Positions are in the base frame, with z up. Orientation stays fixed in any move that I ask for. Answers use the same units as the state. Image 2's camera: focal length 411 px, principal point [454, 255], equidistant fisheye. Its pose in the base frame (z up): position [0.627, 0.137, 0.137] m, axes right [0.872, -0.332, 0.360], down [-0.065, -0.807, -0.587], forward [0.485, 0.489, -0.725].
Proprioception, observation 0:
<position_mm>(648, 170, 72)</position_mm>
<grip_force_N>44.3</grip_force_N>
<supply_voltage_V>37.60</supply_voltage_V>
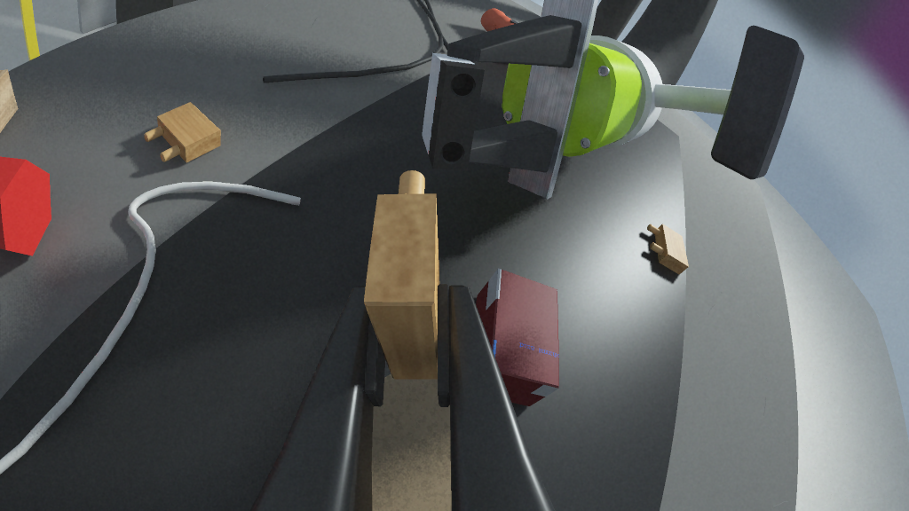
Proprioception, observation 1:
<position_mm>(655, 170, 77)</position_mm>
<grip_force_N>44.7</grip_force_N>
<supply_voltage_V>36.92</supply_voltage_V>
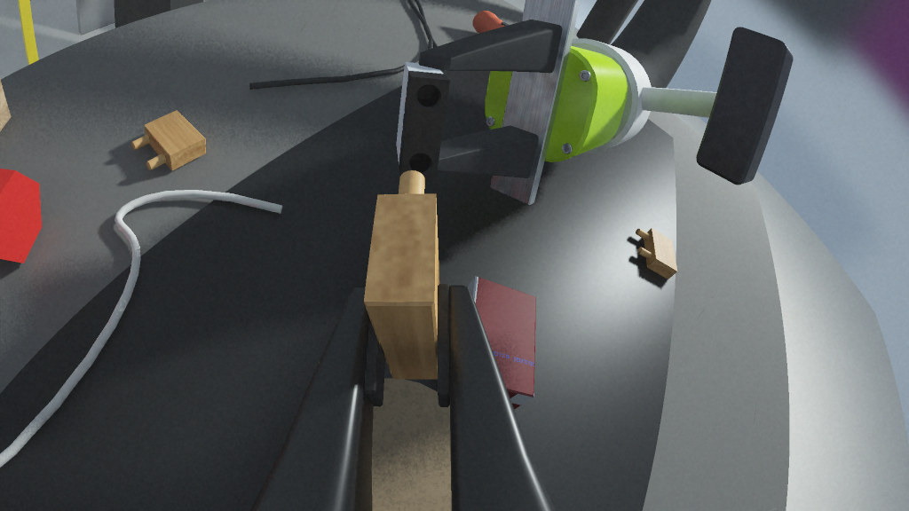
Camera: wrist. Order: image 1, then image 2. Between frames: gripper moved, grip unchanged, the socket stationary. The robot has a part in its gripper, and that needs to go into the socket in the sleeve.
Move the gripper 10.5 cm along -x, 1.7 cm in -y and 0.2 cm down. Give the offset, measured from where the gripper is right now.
(-105, -17, -2)
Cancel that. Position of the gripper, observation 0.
(648, 170, 72)
